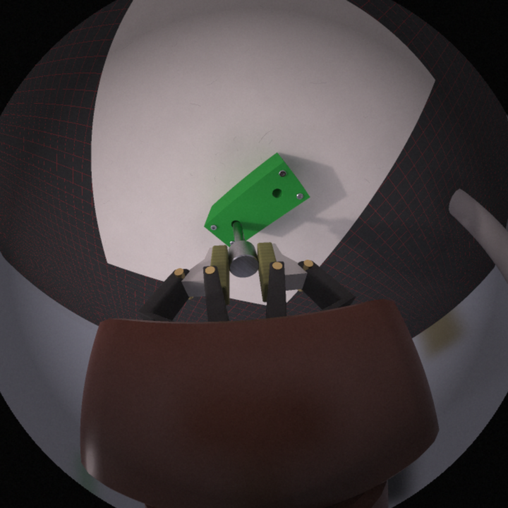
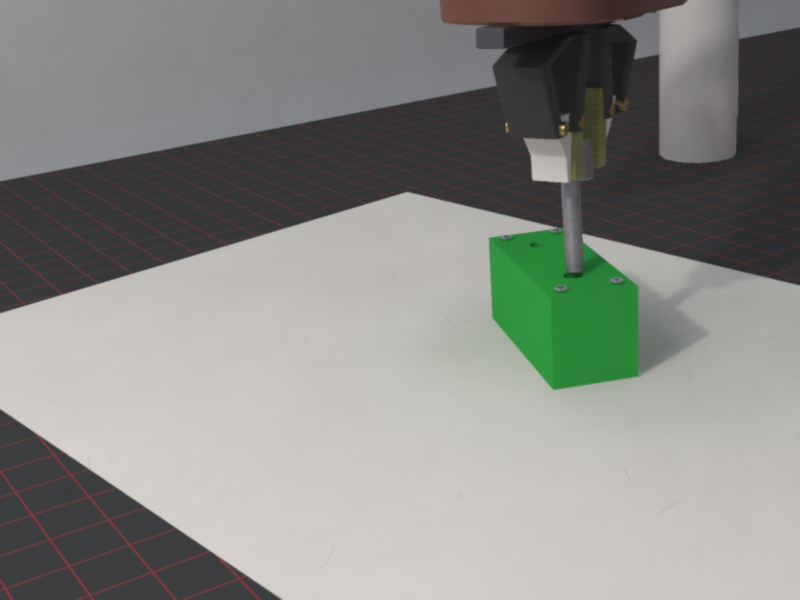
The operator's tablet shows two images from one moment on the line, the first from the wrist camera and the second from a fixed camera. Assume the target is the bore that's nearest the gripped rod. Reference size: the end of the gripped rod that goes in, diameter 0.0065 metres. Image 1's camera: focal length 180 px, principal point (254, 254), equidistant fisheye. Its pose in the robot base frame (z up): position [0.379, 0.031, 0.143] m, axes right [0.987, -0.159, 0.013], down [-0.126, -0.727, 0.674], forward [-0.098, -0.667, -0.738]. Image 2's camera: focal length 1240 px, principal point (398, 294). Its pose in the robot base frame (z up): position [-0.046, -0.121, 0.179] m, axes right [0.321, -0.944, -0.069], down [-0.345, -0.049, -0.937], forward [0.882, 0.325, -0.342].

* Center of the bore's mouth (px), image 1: (235, 224)
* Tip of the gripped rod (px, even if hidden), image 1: (237, 225)
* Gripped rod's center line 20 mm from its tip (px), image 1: (239, 240)
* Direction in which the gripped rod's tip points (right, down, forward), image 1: [-0.16, -0.60, 0.79]
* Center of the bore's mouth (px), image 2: (573, 275)
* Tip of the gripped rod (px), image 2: (575, 272)
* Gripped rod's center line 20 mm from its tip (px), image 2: (572, 215)
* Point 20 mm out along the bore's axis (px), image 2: (571, 220)
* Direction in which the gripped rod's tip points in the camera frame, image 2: [0.08, 0.98, 0.18]
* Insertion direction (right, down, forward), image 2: [0.07, 0.94, 0.34]
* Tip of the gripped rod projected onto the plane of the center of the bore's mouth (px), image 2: (575, 274)
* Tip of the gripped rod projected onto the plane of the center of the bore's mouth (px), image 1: (237, 224)
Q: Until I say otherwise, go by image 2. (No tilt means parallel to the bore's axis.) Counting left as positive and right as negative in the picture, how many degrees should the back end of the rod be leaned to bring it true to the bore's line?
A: -2°
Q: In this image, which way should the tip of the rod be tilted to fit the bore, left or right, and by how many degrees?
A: Left, 2 degrees
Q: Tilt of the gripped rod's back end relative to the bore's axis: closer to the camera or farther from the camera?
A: Farther
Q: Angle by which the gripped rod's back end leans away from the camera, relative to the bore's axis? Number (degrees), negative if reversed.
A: 10
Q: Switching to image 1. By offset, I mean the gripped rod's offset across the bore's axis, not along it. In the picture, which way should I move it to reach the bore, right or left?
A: left
